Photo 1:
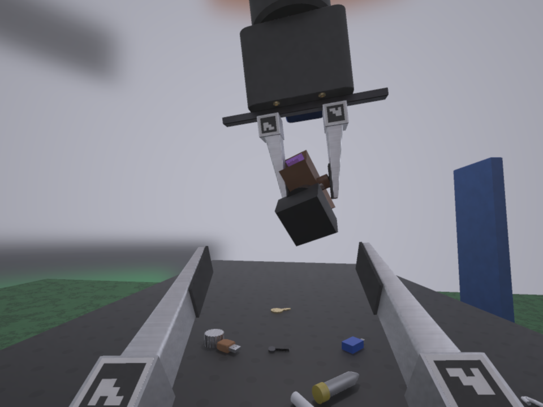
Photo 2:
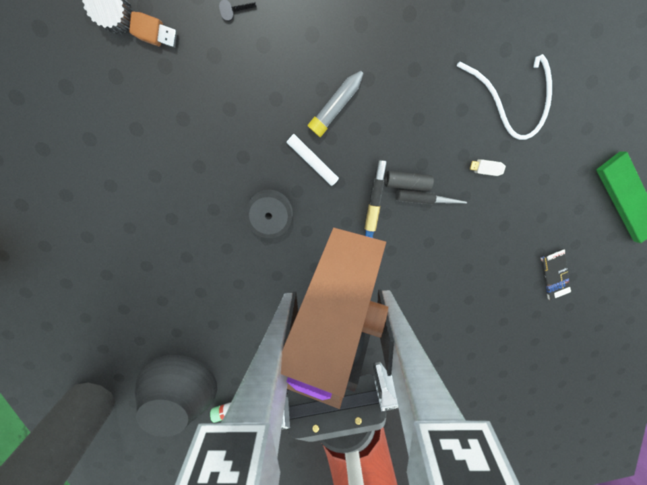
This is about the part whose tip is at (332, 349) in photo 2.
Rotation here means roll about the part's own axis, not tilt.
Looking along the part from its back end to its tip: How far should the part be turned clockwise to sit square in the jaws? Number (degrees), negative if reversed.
-19
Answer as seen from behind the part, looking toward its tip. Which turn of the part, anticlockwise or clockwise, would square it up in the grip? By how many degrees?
anticlockwise, 19°
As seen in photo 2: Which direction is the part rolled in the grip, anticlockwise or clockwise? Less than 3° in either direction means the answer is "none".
clockwise
